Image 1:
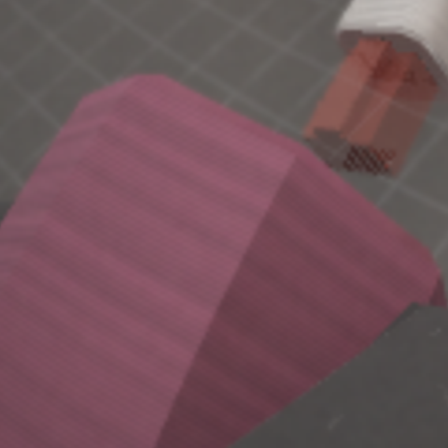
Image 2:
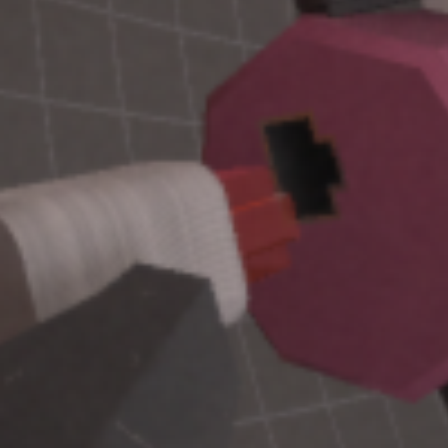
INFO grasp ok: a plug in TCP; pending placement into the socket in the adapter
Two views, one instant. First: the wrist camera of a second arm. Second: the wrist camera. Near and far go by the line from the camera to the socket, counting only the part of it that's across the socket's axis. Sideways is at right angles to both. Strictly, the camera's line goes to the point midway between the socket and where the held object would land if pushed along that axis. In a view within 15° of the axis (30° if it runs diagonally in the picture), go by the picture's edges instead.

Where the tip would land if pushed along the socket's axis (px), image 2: (307, 200)
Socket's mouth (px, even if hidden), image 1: (334, 242)
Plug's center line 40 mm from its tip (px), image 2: (26, 292)
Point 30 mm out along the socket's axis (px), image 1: (430, 52)

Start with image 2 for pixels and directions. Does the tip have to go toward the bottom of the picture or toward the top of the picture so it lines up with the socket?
Up

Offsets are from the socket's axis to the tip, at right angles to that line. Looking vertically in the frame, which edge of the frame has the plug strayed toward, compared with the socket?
The bottom edge

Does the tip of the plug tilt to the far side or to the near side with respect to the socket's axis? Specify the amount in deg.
0°
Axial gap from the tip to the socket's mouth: 11.7 mm
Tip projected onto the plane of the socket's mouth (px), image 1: (308, 235)
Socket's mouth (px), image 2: (298, 169)
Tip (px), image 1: (347, 157)
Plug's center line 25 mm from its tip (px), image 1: (425, 13)
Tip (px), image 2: (258, 217)
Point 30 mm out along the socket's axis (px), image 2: (154, 208)

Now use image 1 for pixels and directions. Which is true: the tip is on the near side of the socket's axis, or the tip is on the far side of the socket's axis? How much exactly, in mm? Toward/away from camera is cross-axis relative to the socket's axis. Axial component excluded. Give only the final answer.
Far side, 2.7 mm

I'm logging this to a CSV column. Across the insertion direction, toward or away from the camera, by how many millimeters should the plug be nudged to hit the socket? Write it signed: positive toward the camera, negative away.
2.7
